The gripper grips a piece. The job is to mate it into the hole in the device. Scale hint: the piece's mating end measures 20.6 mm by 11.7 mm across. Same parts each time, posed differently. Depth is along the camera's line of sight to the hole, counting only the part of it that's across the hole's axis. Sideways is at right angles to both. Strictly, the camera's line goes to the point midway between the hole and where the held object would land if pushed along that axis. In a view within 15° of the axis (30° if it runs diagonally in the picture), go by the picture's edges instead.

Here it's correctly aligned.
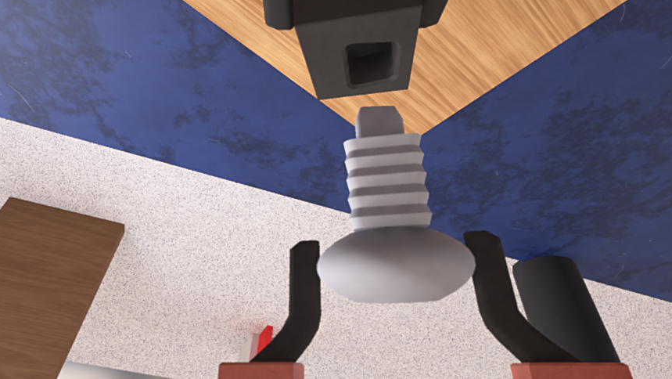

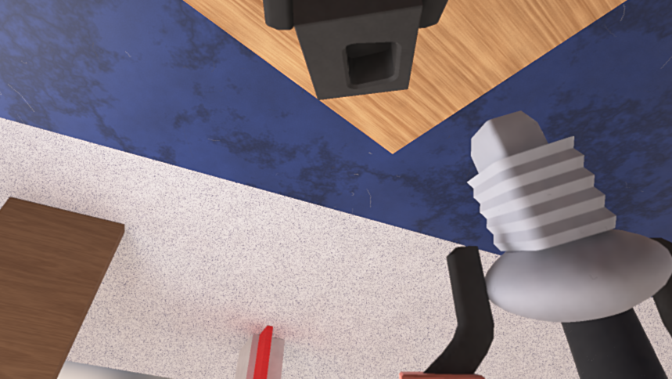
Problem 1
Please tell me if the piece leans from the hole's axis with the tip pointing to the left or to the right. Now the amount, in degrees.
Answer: Left, 13.1°
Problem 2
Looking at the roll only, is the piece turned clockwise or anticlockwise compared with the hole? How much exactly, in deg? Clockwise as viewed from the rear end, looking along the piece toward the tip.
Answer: 0.0°
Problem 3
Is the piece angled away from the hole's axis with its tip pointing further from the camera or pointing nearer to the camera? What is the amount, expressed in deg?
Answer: Nearer, 6.3°
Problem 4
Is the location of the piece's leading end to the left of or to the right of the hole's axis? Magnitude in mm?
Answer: Right, 29 mm
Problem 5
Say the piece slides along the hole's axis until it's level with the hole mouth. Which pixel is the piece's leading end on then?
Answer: (481,57)
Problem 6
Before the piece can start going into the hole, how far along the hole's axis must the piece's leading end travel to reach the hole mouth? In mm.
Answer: 20 mm

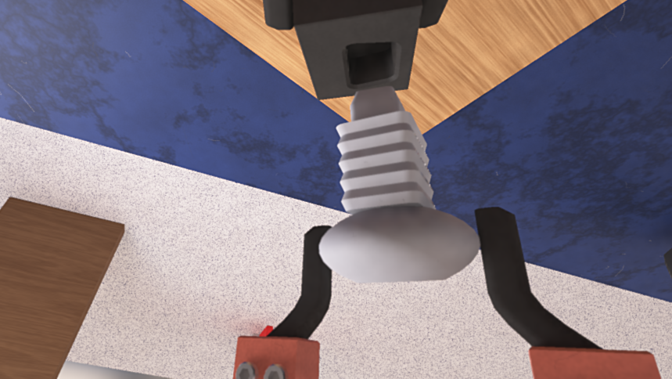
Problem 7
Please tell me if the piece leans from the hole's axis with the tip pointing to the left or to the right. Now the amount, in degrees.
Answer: 0.0°
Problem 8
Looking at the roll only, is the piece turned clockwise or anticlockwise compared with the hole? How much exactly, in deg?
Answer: Anticlockwise, 15.4°
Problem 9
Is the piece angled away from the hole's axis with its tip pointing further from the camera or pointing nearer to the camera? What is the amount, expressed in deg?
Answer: 0.0°
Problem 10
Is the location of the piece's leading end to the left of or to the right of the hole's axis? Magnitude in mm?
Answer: Right, 1 mm
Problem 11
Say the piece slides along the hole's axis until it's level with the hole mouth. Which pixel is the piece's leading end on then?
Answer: (376,62)
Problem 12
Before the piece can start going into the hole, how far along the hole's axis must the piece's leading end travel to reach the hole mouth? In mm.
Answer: 12 mm

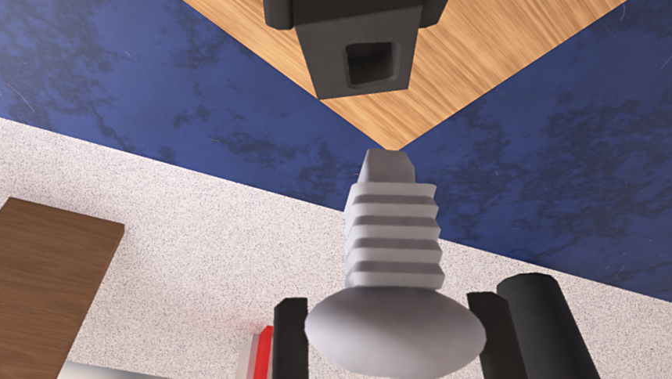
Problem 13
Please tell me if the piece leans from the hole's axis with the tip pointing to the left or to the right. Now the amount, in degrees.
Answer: Right, 3.0°
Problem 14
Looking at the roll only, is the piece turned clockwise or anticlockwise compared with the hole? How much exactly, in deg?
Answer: Clockwise, 9.1°
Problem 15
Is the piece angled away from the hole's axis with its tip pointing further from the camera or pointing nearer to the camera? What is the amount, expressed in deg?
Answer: Further, 6.1°
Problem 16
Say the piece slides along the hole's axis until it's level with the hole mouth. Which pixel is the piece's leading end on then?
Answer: (371,60)
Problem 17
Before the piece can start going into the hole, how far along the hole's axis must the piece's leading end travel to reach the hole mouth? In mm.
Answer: 29 mm

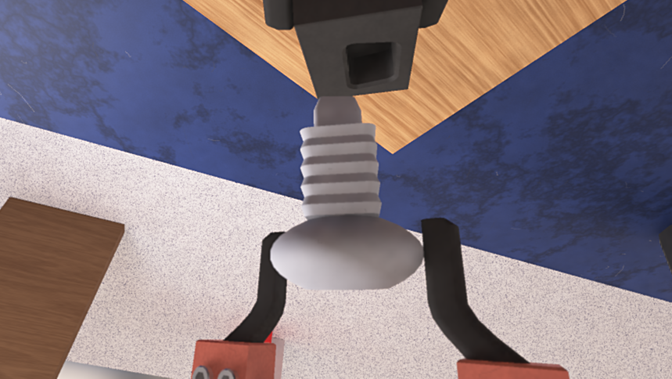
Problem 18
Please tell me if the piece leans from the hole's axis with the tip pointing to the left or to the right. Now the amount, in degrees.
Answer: Right, 1.4°
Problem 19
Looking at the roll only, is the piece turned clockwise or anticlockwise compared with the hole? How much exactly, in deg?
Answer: Clockwise, 1.2°
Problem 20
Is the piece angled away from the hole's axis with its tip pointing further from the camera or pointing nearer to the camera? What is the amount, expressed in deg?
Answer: Nearer, 0.1°
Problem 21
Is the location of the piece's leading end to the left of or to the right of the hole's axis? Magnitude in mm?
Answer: Left, 10 mm
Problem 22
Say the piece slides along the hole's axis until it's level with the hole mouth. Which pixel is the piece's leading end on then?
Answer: (335,67)
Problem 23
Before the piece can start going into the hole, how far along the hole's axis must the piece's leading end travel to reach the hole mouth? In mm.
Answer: 13 mm

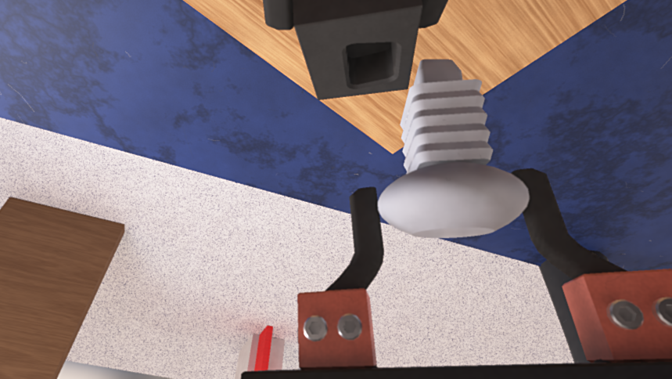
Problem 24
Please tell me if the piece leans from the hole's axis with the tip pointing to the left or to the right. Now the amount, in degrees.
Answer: Right, 1.8°
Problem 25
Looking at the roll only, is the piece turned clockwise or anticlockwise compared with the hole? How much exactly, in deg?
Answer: Clockwise, 2.3°
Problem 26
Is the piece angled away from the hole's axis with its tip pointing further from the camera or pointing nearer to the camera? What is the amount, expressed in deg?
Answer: Further, 0.7°
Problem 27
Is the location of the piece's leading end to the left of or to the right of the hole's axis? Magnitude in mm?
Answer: Right, 16 mm
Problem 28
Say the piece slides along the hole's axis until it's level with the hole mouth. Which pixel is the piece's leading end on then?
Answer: (432,72)
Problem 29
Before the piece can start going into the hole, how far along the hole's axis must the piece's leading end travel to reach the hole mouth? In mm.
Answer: 0 mm

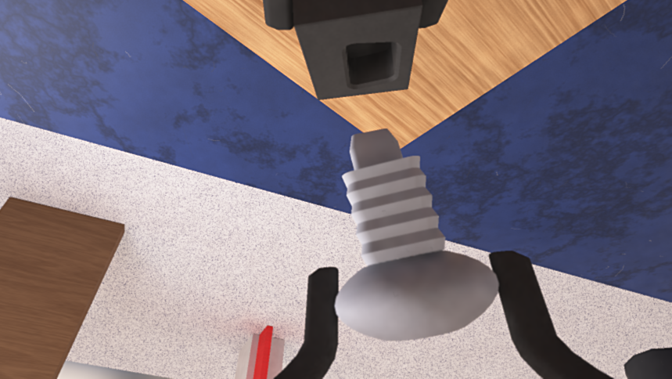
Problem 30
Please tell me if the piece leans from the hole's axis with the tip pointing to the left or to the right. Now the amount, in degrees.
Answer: Left, 9.1°
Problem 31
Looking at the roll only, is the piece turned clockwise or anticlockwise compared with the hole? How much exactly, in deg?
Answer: Anticlockwise, 1.7°
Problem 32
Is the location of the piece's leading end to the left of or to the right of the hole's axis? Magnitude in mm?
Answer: Left, 2 mm
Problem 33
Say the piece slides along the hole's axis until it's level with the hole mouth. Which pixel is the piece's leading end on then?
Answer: (363,65)
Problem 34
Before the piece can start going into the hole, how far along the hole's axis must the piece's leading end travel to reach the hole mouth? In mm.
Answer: 23 mm

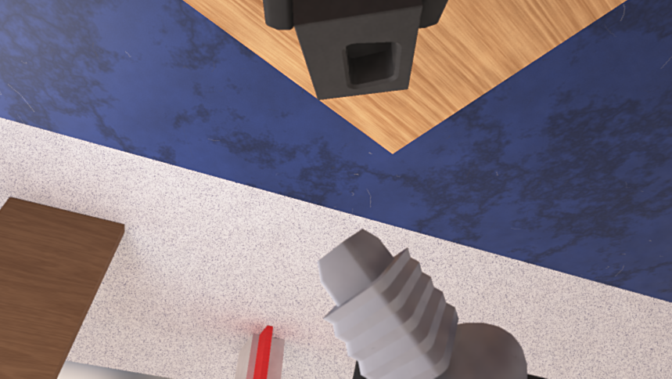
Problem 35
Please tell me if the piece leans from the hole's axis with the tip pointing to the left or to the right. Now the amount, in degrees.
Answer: Left, 33.1°
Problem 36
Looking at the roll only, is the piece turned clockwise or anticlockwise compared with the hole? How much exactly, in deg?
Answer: Anticlockwise, 23.2°
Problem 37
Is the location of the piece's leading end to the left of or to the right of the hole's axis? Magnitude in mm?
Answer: Left, 12 mm
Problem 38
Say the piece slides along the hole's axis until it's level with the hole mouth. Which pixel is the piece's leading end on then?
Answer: (330,70)
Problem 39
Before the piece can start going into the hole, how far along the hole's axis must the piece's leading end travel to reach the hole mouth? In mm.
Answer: 48 mm
